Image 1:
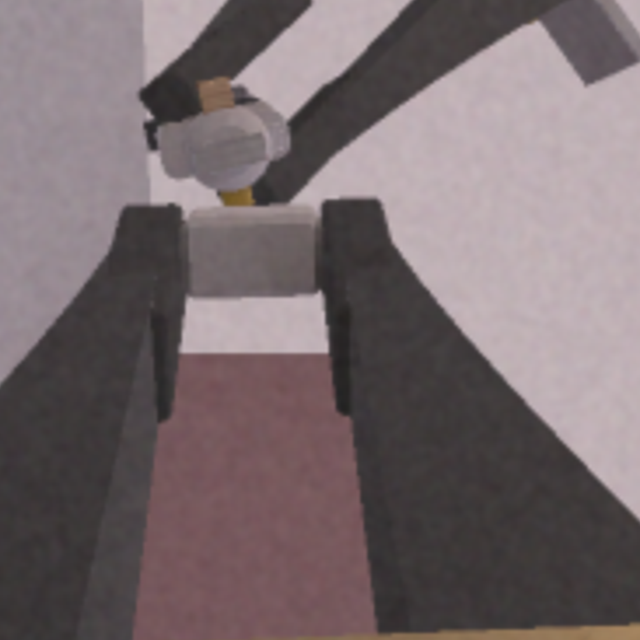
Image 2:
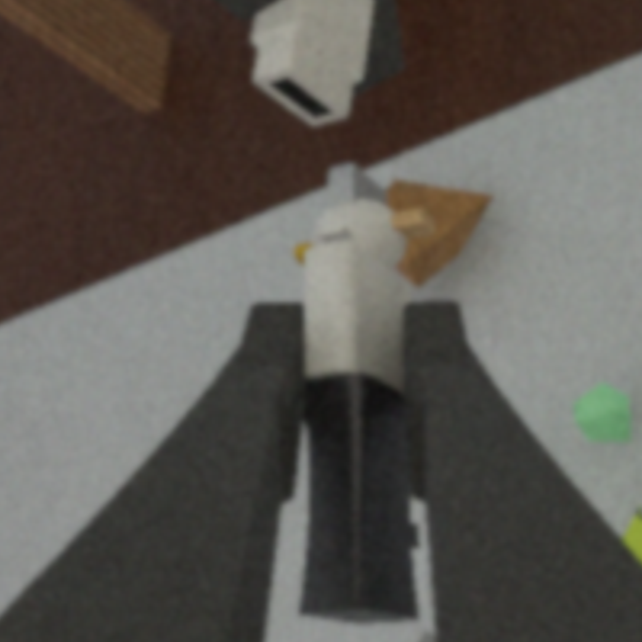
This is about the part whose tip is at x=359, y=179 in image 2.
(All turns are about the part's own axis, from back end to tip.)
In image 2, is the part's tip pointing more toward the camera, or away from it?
Away
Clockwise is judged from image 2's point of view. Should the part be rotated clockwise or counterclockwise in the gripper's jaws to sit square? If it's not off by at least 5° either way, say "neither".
Clockwise
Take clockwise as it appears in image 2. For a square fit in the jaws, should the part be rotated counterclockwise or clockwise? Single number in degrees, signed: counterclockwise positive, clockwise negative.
-27
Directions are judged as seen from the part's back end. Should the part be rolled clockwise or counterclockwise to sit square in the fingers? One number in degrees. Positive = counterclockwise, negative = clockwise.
-27
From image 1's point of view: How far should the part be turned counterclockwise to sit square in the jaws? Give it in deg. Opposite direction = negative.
27
